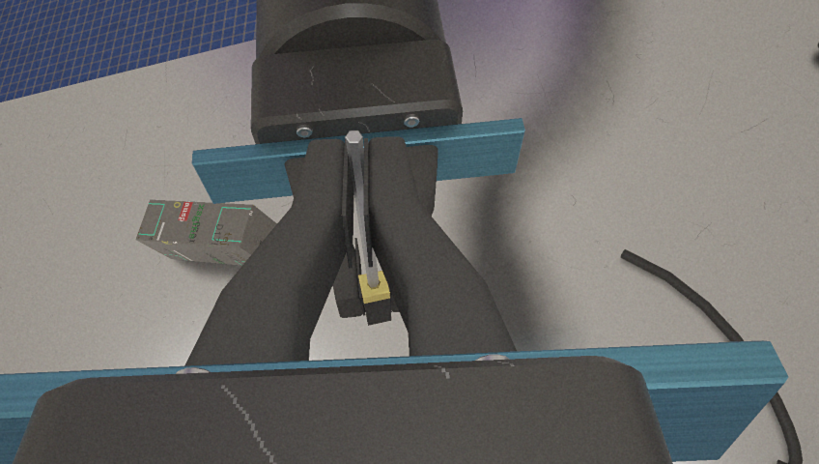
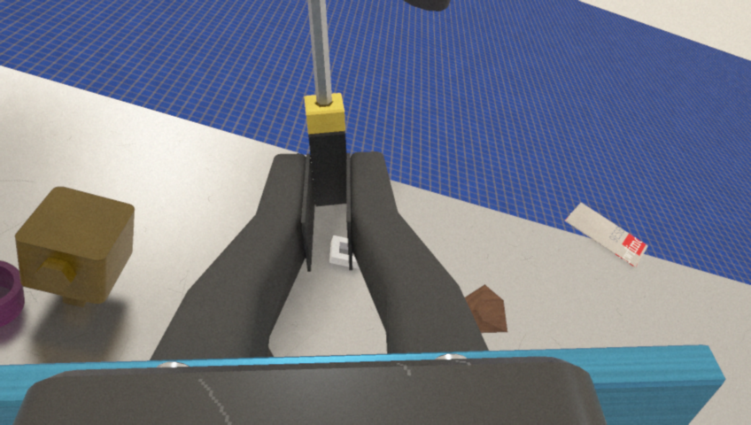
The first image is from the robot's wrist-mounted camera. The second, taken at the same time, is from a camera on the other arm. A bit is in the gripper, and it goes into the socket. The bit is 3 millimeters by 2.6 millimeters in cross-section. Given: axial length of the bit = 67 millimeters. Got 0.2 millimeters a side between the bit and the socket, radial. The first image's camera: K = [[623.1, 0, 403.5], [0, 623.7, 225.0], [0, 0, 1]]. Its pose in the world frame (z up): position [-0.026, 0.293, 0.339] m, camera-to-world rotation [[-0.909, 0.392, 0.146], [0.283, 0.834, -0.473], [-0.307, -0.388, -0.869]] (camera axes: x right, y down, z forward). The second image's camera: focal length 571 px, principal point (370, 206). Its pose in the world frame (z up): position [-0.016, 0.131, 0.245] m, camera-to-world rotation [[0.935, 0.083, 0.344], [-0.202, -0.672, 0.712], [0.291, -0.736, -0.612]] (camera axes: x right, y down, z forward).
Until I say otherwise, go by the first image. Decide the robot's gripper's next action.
Roll the bit 10 degrees counterclockwise, as seen from its back end. Then slide it straight in.
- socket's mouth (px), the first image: (373, 283)
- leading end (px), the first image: (373, 283)
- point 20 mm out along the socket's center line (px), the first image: (369, 251)
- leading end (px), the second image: (324, 101)
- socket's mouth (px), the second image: (323, 102)
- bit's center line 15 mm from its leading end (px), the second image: (318, 26)
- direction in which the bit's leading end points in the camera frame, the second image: [0.01, 0.75, 0.67]
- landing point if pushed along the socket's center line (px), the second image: (324, 102)
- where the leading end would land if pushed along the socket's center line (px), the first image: (373, 283)
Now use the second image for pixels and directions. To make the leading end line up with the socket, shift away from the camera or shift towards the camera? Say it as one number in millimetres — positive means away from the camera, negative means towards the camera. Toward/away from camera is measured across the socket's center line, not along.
0.0
